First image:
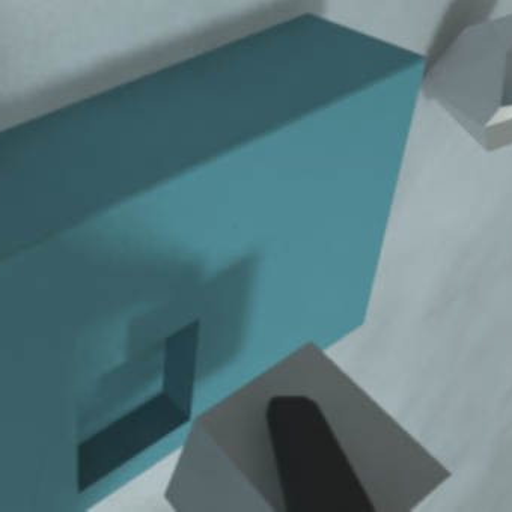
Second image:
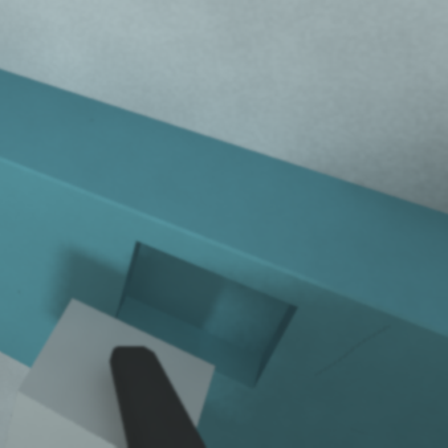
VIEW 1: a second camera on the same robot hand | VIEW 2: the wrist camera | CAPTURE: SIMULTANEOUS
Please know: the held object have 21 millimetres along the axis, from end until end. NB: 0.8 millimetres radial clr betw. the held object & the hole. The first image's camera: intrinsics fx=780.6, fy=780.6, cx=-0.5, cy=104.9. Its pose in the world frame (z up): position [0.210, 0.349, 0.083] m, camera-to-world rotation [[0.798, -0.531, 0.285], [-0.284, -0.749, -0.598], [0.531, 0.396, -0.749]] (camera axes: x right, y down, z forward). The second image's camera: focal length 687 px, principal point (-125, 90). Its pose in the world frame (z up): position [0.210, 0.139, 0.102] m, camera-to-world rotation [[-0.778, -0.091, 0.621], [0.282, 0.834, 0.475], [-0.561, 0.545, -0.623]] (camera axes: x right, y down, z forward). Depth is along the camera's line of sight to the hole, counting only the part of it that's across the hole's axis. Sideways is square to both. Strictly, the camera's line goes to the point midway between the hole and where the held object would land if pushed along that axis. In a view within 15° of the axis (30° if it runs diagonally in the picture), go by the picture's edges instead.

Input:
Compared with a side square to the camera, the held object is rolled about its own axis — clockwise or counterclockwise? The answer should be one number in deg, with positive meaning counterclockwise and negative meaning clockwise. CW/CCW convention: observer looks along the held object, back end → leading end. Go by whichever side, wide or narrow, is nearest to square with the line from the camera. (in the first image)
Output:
-31

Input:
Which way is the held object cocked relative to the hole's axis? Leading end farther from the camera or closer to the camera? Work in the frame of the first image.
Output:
closer

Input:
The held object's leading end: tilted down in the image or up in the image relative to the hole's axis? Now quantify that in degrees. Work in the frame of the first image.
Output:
up, 6 degrees

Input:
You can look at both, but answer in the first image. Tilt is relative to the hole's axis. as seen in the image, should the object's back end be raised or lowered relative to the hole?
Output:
it should be raised.

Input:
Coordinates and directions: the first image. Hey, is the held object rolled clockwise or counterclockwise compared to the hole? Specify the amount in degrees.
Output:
0 degrees
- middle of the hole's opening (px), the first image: (138, 406)
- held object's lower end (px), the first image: (235, 419)
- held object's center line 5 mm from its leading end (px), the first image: (262, 449)
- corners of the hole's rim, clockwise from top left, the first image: (76, 390), (199, 317), (190, 419), (78, 494)
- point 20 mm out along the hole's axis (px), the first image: (238, 509)
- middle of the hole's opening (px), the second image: (195, 316)
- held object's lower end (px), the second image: (124, 377)
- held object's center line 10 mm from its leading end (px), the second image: (104, 423)
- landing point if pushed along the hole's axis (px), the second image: (149, 317)
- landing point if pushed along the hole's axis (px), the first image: (171, 360)
